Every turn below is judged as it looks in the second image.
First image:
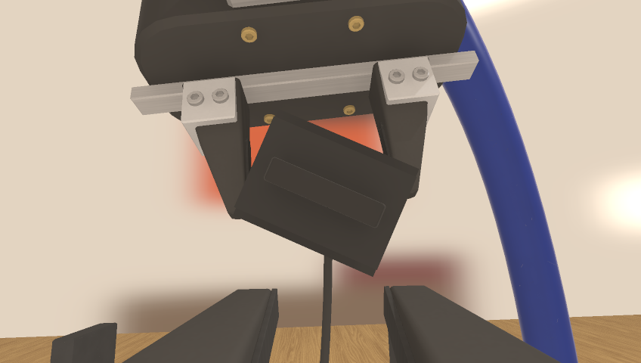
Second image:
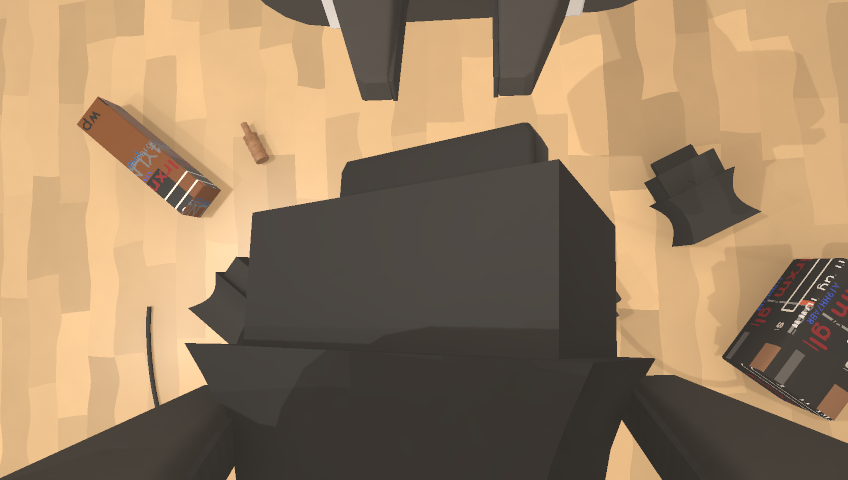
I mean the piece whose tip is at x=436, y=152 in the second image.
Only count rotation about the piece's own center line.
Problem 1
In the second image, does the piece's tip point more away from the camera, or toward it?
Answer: away
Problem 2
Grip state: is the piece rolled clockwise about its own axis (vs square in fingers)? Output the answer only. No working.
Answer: no
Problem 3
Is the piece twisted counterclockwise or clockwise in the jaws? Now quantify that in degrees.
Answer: counterclockwise, 30 deg
